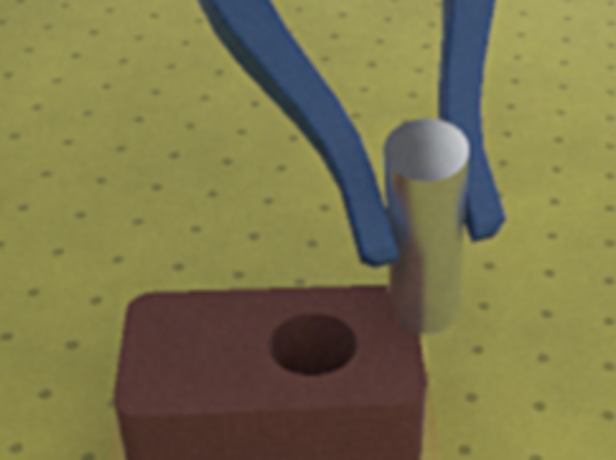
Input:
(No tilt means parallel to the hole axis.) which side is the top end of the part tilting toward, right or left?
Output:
left
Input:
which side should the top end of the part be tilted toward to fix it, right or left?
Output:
right
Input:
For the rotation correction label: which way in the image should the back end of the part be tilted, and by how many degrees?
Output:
Right, 3°
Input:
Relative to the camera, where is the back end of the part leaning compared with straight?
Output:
Toward the camera
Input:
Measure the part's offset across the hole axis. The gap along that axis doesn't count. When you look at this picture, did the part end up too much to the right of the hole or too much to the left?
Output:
right
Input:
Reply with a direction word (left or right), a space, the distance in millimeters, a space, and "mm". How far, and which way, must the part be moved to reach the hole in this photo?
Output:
left 25.0 mm
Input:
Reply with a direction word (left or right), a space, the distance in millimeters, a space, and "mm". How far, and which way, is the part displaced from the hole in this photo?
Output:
right 25.0 mm
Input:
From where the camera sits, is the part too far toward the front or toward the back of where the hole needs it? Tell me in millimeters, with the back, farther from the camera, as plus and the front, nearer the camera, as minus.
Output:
+11.5 mm
